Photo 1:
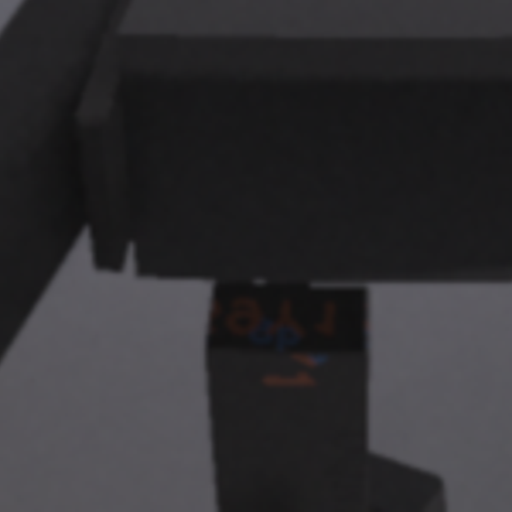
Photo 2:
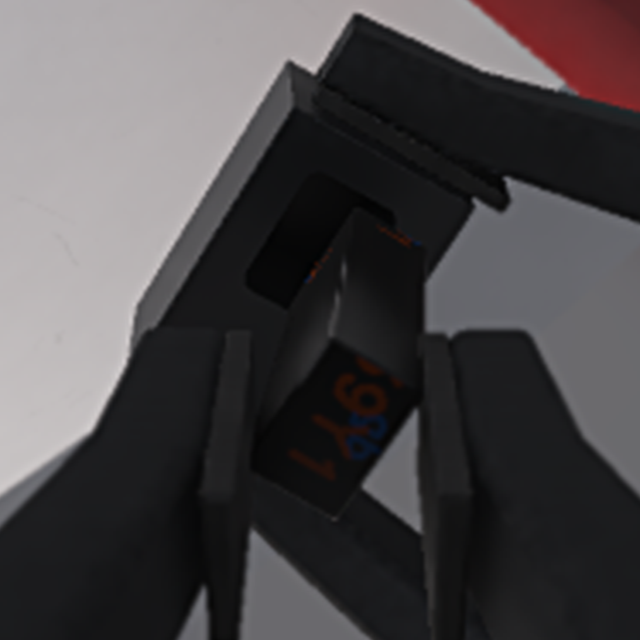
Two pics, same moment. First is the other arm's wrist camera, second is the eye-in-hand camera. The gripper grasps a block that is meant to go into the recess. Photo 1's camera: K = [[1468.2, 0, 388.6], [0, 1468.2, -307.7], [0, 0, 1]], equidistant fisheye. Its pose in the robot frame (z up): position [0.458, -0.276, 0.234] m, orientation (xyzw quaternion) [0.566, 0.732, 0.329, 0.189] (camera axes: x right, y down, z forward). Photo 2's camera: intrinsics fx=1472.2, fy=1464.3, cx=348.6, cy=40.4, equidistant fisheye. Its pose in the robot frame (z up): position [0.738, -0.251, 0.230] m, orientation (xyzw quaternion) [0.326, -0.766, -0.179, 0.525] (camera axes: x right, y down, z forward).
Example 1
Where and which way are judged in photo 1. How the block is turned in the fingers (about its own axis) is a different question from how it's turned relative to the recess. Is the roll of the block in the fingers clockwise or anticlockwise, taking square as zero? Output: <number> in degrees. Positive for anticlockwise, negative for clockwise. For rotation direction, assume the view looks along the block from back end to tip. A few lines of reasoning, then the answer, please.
Across its tip, its midline runs from [208, 313] to [370, 318]
Square in the fingers, that would run from [223, 286] to [357, 346]
So it's rolled about 32° clockwise
=> -32
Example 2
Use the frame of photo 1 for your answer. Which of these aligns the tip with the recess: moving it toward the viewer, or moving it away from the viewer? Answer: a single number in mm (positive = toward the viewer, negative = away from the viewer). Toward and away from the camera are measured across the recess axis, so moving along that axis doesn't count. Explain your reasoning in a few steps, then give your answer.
Photo 1: tip at [289, 316], recess at [316, 203]
Photo 2: tip at [358, 278], recess at [319, 250]
Let g be the gap along the axis, d the offset away from photo 1's camera, and s the offset to the right in photo 1
s ≈ -2.7 mm
In photo 1 it looks 10.2 mm out along the axis: 0.87 g - 0.49 d - 0.01 s = 10.2
In photo 2 it looks 3.8 mm across the axis (right is positive): -0.74 d - 0.67 s = 3.8
Solving: g = 10.2 mm, d = -2.7 mm
=> -2.7
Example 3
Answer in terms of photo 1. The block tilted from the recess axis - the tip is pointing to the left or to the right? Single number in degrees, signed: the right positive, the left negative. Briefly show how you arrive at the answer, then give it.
Tip at [289, 316]
20 mm back along its center line: [292, 460]
If it were straight, that would be at [295, 483]
The difference has a component of 2.7 px to the left
At about 10.44 px/mm, that's 2.7 / 10.44 = 0.3 mm
Its back end leans asin(0.3 / 20) = 1° that way, so its tip points to the right
=> +1
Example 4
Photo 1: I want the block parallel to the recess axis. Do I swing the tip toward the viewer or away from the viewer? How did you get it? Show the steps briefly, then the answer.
Tip at [289, 316]
20 mm back along its center line: [292, 460]
If it were straight, that would be at [295, 483]
The difference has a component of 20.4 px away from the viewer
At about 6.42 px/mm, that's 20.4 / 6.42 = 3.2 mm
Its back end leans asin(3.2 / 20) = 9° that way, so its tip points toward the viewer
=> away
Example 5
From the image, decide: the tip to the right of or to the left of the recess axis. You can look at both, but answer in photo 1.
left
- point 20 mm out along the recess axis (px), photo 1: [320, 383]
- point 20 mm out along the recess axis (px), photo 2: [329, 319]
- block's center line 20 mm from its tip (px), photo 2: [348, 336]
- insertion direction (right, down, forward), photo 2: [-0.07, -0.23, 0.97]
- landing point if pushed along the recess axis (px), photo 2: [351, 245]
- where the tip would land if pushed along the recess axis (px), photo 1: [285, 219]
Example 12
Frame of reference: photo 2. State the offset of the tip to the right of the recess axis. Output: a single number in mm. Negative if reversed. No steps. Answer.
+3.8
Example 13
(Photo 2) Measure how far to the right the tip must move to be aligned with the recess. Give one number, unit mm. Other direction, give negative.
-3.8
